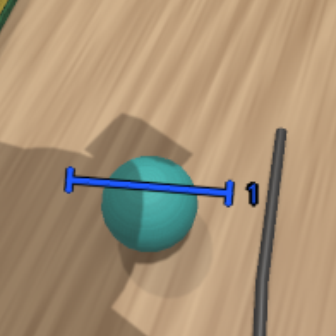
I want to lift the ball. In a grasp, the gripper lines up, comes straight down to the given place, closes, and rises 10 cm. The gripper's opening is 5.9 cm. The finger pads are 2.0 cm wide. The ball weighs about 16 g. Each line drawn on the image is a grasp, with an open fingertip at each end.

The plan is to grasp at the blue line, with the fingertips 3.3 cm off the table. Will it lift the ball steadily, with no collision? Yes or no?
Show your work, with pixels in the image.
Open fingertips: [69, 179] and [229, 193]
Way in: clear.
The fingers overlap it by 0.5 cm from their tips.
They meet a corner or a slope.
That's too steep for friction to hold.
Answer: No
